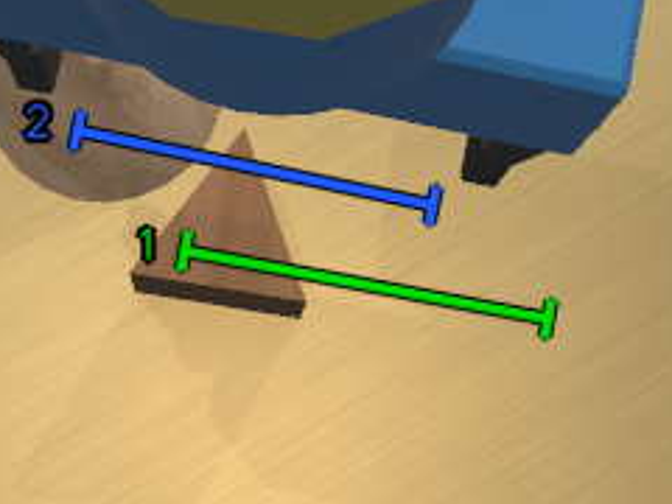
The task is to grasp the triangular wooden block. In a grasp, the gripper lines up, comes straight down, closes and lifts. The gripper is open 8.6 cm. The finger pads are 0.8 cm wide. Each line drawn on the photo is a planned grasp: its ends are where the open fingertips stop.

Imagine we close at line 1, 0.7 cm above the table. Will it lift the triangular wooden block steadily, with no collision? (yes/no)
no
